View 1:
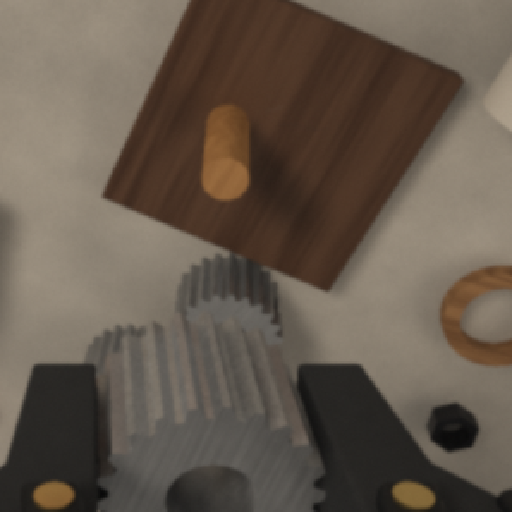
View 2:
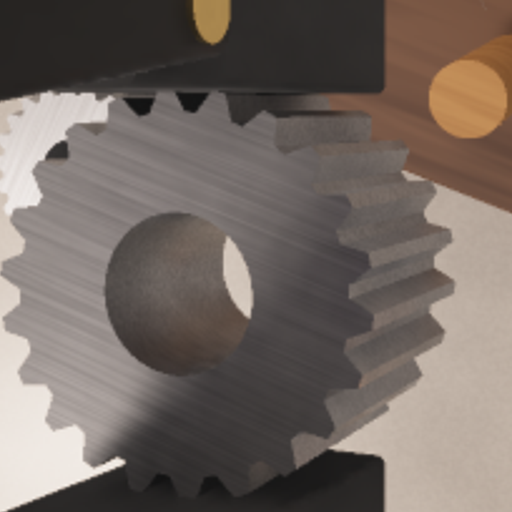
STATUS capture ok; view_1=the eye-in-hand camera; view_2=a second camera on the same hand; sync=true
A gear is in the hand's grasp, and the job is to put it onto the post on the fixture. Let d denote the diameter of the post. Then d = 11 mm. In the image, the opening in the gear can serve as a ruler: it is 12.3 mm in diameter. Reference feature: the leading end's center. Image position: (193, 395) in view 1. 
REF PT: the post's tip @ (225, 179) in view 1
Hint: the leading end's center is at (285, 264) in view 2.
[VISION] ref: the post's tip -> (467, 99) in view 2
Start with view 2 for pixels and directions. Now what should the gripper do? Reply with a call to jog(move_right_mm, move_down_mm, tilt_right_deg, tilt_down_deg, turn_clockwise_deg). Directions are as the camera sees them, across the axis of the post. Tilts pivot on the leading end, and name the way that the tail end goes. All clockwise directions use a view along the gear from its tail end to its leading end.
jog(-0.1, -3.4, 3, 9, 0)
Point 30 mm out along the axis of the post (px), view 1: (222, 243)
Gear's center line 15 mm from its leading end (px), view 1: (204, 462)
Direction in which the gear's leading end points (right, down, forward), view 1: [0.00, -0.42, 0.91]
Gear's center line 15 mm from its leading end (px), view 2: (216, 283)
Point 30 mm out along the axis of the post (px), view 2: (415, 136)
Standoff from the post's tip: 78.0 mm
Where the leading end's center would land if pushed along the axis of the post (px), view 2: (468, 123)
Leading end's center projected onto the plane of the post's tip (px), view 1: (210, 178)
